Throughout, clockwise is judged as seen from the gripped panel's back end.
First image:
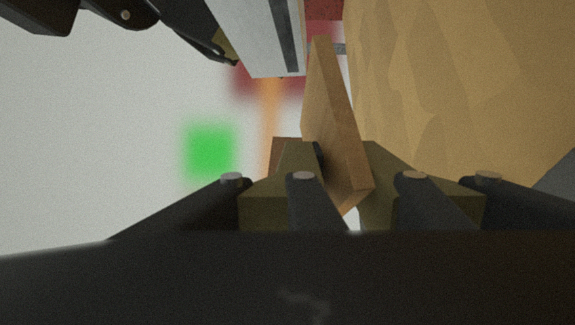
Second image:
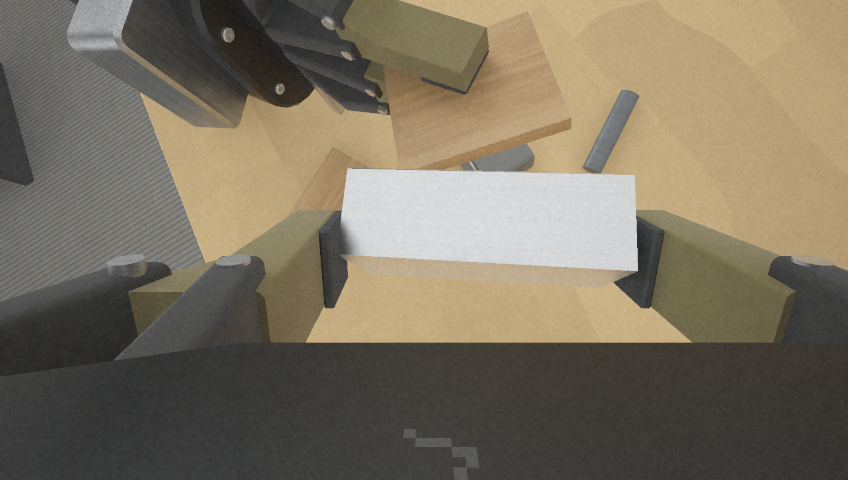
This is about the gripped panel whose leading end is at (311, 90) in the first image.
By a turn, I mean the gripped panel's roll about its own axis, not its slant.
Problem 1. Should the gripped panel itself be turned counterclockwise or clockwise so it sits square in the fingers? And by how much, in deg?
counterclockwise, 3 deg
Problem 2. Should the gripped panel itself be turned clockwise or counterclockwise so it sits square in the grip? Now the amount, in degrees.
counterclockwise, 3 deg
